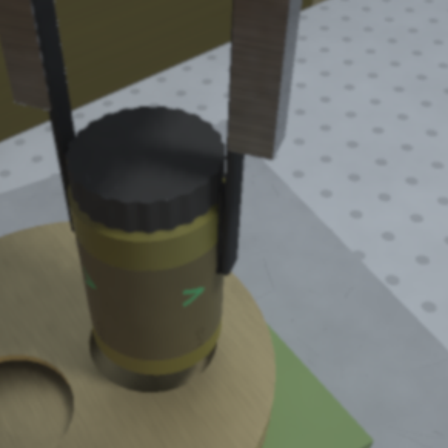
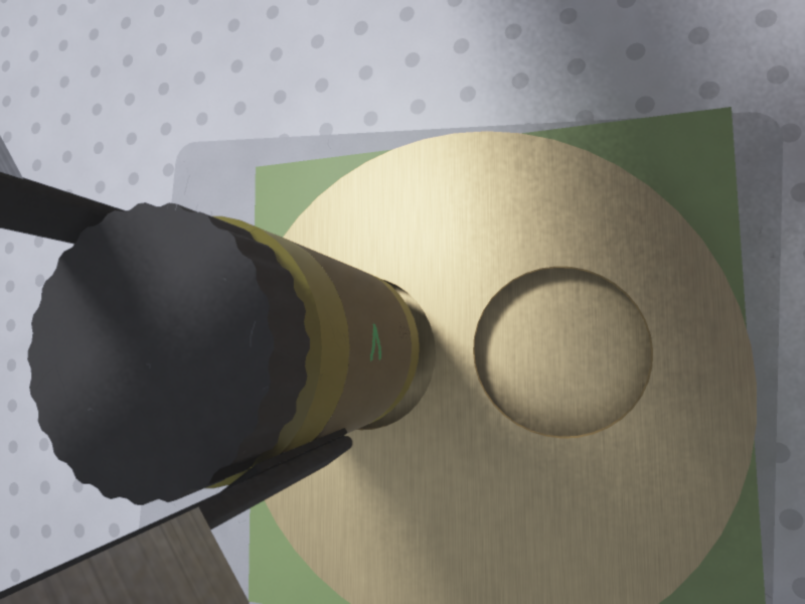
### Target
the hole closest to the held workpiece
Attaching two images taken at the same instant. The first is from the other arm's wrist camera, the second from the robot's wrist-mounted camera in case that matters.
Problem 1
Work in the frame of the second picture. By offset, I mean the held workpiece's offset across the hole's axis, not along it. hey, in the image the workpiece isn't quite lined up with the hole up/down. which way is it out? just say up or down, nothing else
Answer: up
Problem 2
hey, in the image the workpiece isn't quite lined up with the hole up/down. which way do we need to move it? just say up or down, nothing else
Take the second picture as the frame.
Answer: down
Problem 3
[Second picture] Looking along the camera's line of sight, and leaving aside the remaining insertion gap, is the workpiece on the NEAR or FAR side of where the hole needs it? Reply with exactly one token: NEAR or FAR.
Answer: FAR
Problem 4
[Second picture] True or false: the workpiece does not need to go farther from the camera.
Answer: True
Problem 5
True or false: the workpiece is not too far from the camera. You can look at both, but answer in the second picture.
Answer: False
